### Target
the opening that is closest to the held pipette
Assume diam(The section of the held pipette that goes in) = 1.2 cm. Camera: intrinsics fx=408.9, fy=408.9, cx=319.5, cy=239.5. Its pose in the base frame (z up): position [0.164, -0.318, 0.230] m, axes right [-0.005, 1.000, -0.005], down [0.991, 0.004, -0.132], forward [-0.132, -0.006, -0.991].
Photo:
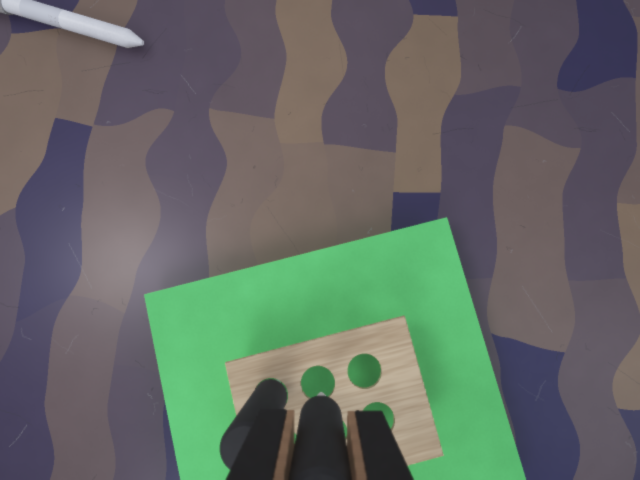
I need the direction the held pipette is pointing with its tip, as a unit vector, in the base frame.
[0.00, 0.00, -1.00]

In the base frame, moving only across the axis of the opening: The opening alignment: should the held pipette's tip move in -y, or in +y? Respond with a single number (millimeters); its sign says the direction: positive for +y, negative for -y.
-1

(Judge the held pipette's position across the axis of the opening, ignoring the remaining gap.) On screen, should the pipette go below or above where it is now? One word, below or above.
above

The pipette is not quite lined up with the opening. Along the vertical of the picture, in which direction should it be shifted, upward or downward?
Upward

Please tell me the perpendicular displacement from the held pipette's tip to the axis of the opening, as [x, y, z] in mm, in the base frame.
[-3.4, -1.4, 0.0]

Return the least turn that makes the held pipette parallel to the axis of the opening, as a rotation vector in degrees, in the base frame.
[0, 0, 0]

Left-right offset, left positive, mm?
-1 mm

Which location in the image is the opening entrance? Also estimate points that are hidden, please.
(317, 383)

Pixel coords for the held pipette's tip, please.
(321, 395)

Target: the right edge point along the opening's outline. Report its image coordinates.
(335, 383)

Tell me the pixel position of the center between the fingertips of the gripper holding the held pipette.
(320, 436)

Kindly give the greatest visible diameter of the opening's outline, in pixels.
36

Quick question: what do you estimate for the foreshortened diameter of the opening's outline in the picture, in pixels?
34

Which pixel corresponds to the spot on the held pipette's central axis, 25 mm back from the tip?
(320, 412)

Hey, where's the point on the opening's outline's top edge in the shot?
(317, 365)

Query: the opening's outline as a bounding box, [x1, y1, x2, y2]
[300, 365, 335, 401]

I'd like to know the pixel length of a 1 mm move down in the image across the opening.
2.4

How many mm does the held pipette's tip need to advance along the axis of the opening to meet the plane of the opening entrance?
Hard to tell when looking along the axis: roughly 0 to 14 mm. A look from the side would settle it.

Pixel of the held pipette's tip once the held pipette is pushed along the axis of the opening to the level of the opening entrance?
(321, 391)
